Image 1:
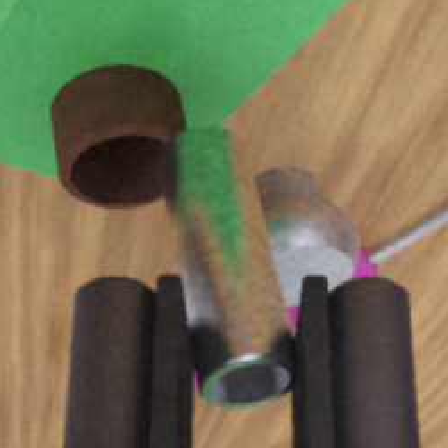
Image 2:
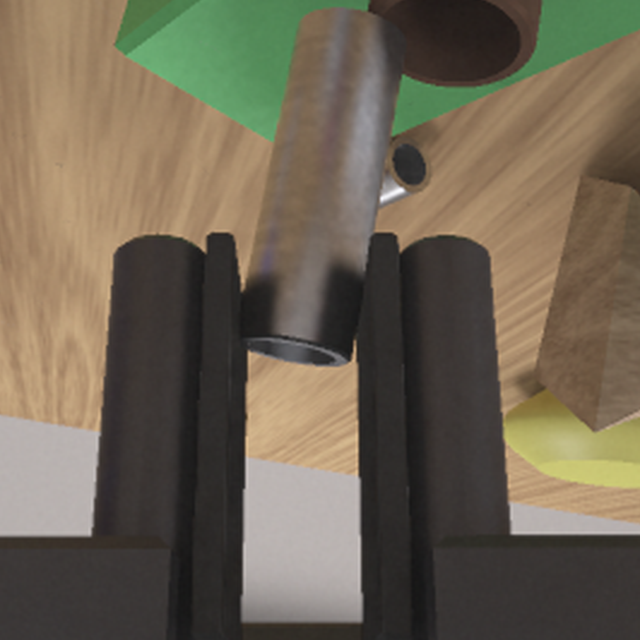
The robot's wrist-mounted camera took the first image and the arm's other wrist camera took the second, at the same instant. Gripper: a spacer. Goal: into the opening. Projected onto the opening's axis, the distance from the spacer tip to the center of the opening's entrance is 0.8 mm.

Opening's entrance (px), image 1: (127, 171)
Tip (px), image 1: (202, 159)
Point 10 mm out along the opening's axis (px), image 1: (139, 246)
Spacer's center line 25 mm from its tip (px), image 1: (242, 343)
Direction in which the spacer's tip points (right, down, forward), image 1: [-0.18, -0.85, 0.50]
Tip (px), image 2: (351, 38)
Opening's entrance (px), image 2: (448, 39)
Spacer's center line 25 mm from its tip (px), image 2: (302, 299)
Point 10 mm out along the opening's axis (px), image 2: (432, 134)
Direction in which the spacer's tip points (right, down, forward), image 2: [0.18, -0.96, 0.21]
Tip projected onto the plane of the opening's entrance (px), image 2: (353, 31)
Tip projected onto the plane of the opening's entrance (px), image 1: (201, 153)

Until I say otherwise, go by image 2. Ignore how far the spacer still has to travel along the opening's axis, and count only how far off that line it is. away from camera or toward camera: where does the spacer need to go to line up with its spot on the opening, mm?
toward camera, 1.4 mm

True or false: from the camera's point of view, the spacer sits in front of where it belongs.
False

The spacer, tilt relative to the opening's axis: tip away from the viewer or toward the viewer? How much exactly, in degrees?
Toward, 7 degrees

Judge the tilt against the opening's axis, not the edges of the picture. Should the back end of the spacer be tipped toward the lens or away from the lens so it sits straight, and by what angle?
Toward the lens, 7°

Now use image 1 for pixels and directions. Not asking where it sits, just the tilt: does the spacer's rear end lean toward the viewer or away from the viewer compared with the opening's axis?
Toward
